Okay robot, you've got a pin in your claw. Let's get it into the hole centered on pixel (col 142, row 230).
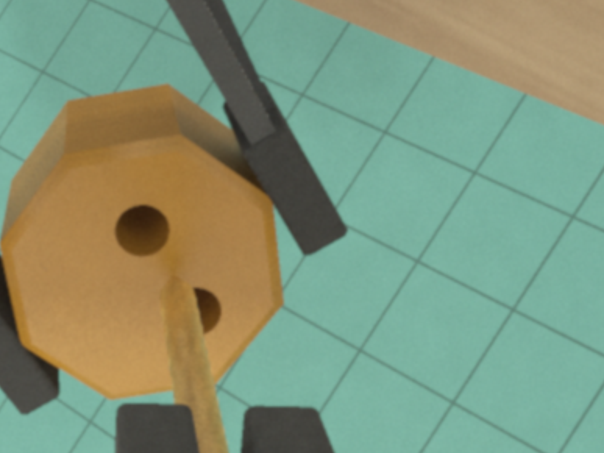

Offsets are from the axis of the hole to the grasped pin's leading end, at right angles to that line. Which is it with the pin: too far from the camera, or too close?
Too far from the camera, 7.7 mm.
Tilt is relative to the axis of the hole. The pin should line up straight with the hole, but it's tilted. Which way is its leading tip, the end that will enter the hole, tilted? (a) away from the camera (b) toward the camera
a
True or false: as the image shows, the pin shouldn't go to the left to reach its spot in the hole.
False
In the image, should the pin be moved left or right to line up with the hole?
Left
